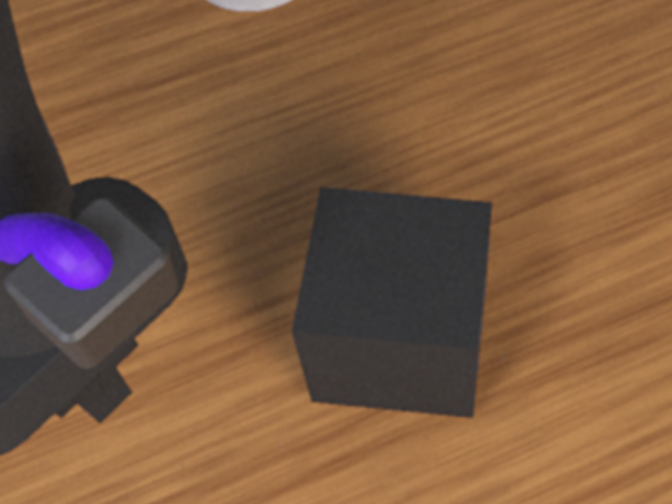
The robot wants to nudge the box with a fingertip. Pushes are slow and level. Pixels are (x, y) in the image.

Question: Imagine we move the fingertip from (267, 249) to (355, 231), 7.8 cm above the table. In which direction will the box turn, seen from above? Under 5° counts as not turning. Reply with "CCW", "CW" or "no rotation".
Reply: CW
